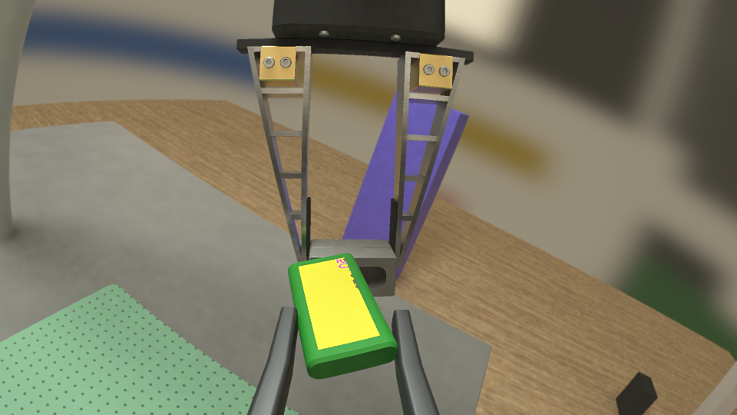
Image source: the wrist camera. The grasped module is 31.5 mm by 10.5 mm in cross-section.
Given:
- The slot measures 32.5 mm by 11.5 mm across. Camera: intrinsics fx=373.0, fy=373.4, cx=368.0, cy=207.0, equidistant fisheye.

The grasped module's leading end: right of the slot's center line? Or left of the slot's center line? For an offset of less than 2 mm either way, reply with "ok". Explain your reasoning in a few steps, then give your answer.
Tip at (321, 266), slot at (352, 277)
Gap along the axis ≈ 2.8 mm
Pushed straight in, it lands at (321, 264)
Its miss has a component of 30.4 px left
Scale that way ≈ 2.1 px/mm
Offset = 30.4 / 2.1 = 14.5 mm
=> left
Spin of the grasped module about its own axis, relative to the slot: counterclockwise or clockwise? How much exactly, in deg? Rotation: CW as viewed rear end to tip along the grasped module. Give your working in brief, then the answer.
Across its tip, its midline runs from (290, 272) to (351, 260)
Matched to the slot, that would run from (290, 268) to (351, 264)
So it's rolled about 8° counterclockwise
=> 8° counterclockwise
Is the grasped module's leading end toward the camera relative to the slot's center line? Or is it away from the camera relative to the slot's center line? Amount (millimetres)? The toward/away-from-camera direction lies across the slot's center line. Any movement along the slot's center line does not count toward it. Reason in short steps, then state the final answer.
Tip at (321, 266), slot at (352, 277)
Gap along the axis ≈ 2.8 mm
Pushed straight in, it lands at (321, 264)
Its miss has a component of 16.0 px toward the camera
Scale that way ≈ 1.93 px/mm
Offset = 16.0 / 1.93 = 8.3 mm
=> 8.3 mm toward
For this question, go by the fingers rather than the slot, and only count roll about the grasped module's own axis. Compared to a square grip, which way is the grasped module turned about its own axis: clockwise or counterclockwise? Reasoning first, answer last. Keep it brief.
Across its tip, its midline runs from (290, 272) to (351, 260)
Square in the fingers, that would run from (290, 269) to (351, 263)
So it's rolled about 7° counterclockwise
=> counterclockwise
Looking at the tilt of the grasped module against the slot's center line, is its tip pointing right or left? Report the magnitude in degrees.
9° left
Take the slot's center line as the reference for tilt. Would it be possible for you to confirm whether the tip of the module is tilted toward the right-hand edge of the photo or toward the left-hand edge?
It is tilted toward the left-hand edge.
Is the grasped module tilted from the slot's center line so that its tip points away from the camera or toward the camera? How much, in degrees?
10° toward
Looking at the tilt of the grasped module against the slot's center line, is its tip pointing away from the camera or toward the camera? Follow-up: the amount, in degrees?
10° toward
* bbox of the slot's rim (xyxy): [319, 266, 386, 288]
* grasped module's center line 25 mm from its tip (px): (331, 297)
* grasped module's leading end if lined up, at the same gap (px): (353, 280)
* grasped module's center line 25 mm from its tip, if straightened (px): (320, 289)
